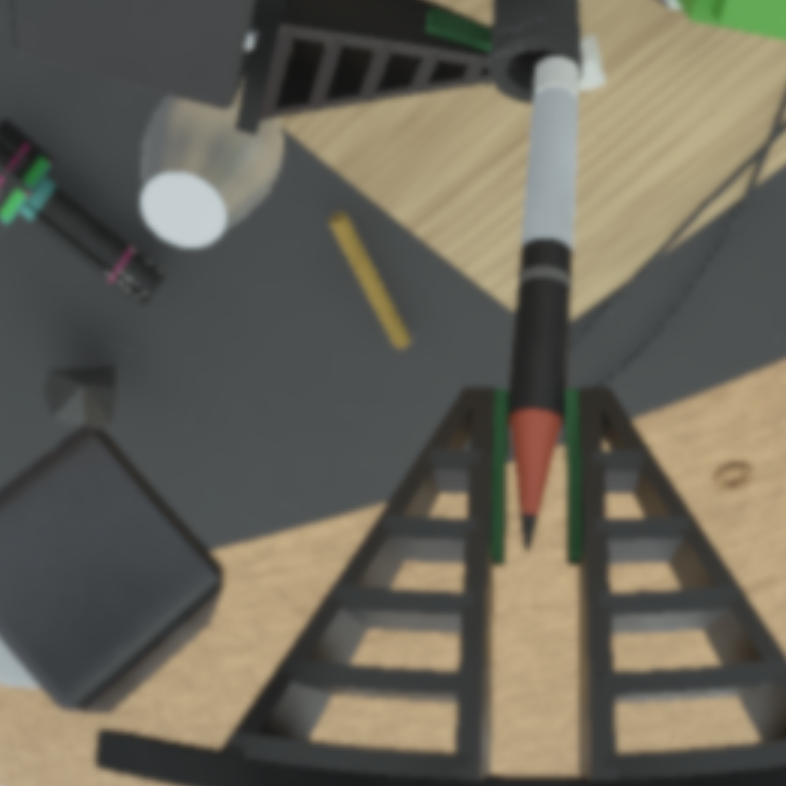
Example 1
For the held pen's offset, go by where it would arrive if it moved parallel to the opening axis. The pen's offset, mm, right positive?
4.3 mm

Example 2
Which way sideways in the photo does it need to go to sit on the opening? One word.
left

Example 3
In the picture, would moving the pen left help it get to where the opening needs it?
Yes

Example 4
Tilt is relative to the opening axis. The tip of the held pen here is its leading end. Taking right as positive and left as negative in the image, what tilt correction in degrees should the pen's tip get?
-3°

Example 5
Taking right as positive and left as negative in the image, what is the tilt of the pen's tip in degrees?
3°
